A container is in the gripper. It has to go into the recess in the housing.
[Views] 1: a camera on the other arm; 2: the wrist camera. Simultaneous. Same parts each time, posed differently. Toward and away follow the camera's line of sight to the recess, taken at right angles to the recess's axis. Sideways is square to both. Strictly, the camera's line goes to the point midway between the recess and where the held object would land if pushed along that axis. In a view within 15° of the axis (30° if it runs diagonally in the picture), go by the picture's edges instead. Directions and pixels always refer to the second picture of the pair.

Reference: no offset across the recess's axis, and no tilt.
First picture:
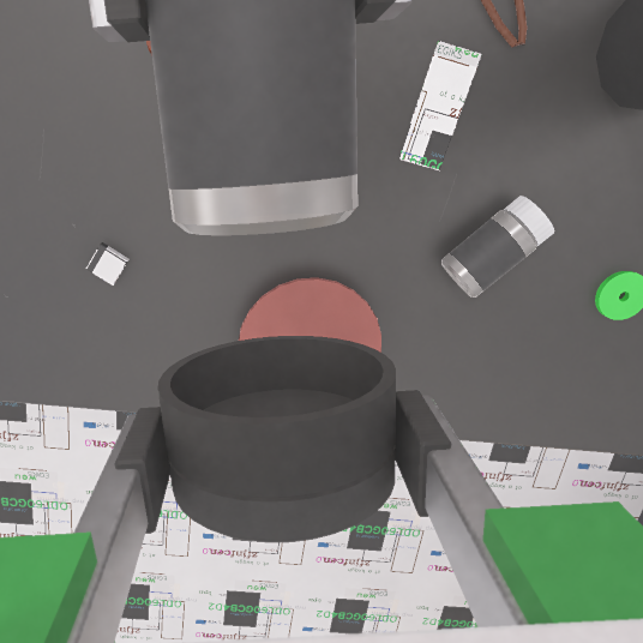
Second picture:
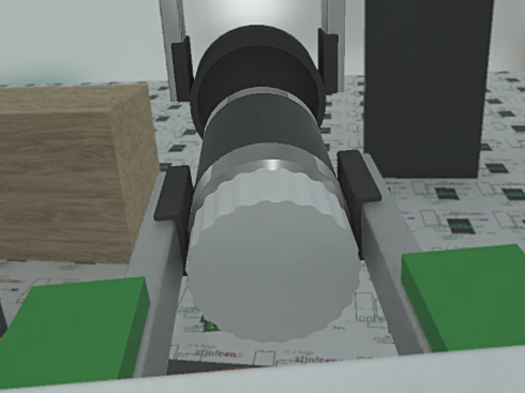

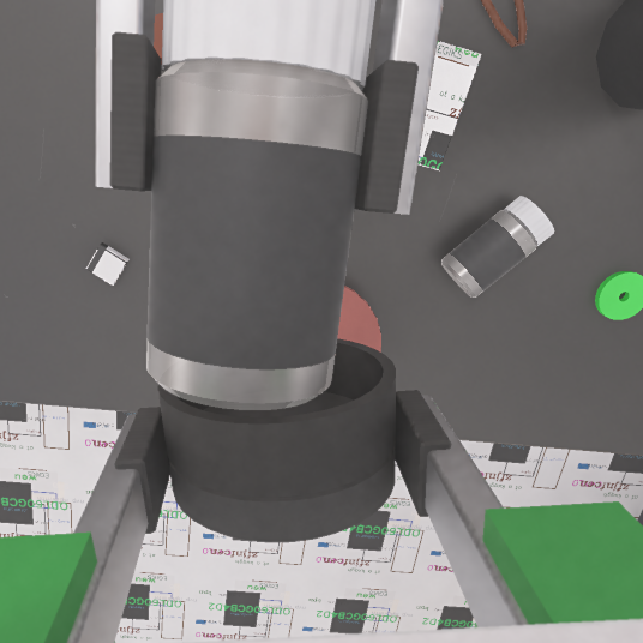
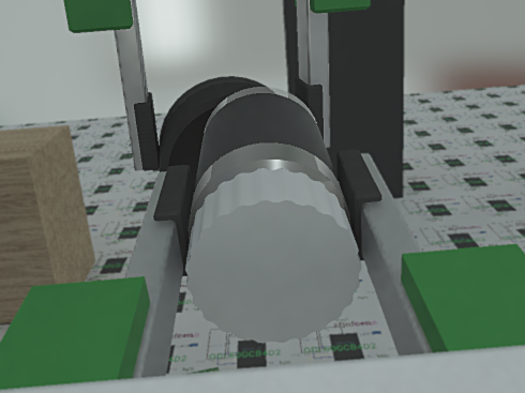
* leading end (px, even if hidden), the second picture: [261, 139]
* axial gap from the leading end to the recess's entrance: 2.6 mm

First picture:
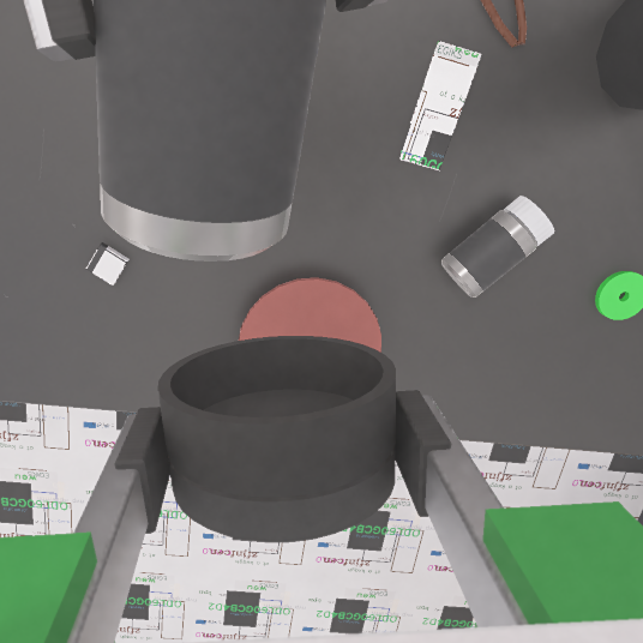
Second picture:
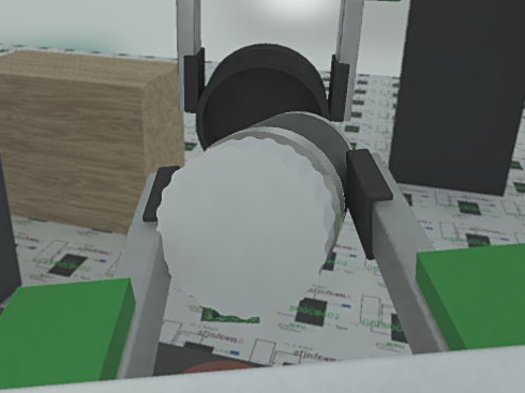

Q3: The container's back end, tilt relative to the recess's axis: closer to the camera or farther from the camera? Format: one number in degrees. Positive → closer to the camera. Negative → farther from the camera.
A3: 16
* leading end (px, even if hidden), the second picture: [299, 167]
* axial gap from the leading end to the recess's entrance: 30.0 mm

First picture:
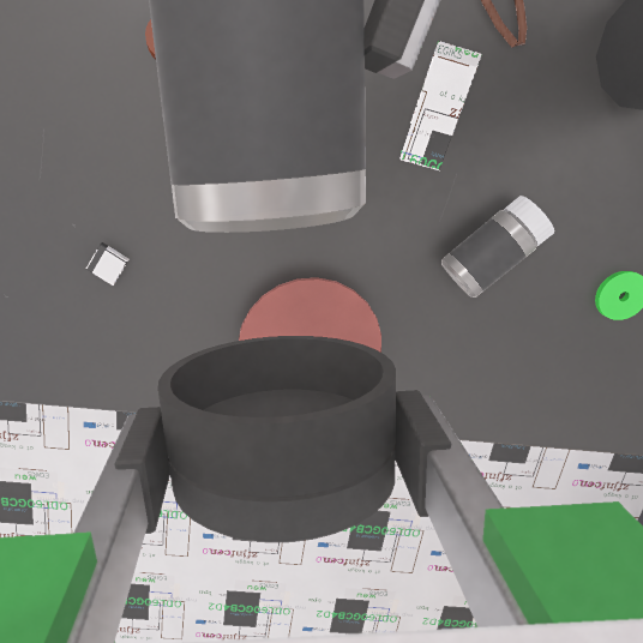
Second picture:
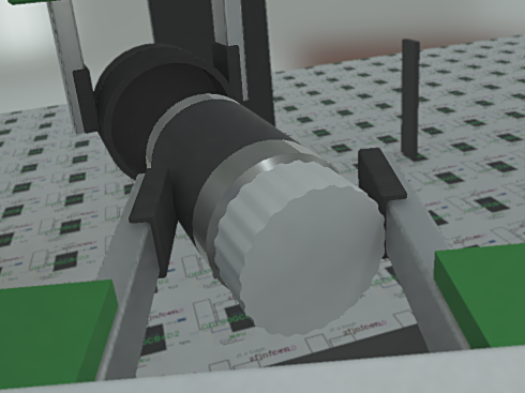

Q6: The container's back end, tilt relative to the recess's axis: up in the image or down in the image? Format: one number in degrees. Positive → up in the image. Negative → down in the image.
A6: 0
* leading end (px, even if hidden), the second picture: [201, 148]
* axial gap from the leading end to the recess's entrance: 30.0 mm

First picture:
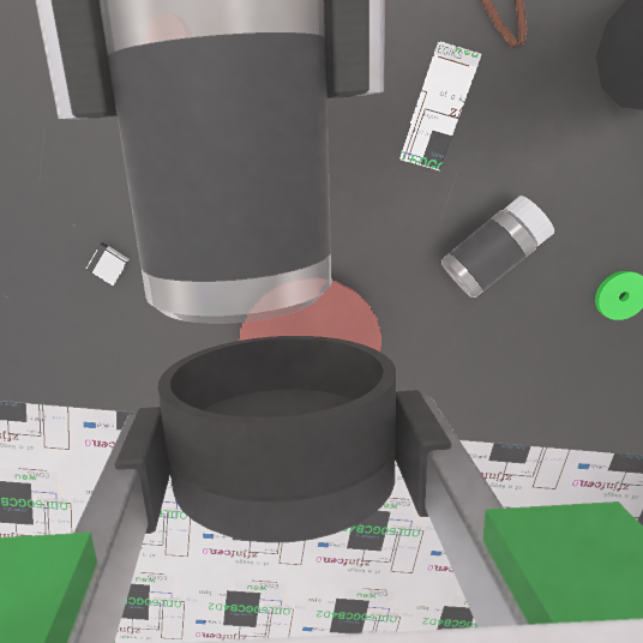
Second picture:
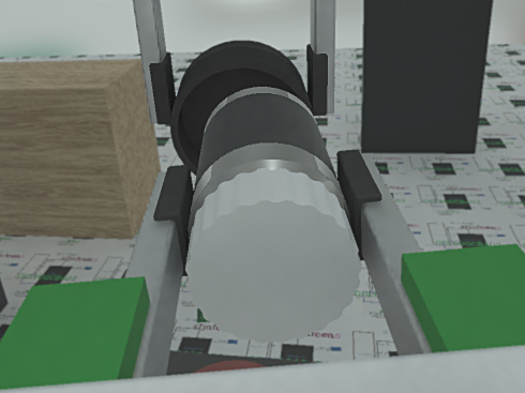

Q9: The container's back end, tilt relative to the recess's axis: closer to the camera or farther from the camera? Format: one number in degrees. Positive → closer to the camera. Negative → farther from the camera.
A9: 3
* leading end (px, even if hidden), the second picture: [261, 139]
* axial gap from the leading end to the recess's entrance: 17.0 mm

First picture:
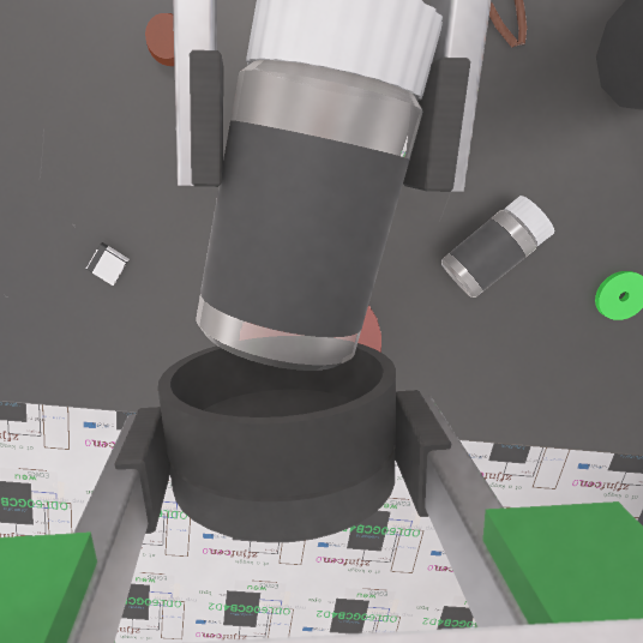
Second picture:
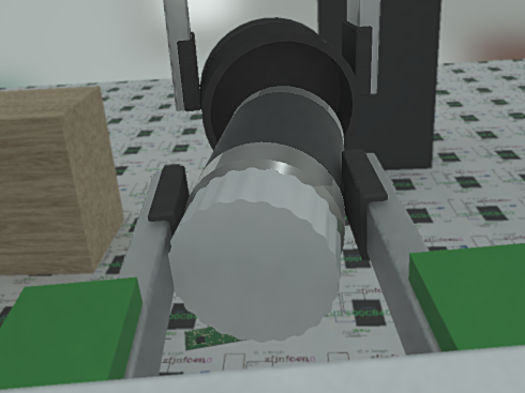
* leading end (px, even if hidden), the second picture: [285, 138]
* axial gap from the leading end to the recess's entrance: 4.2 mm
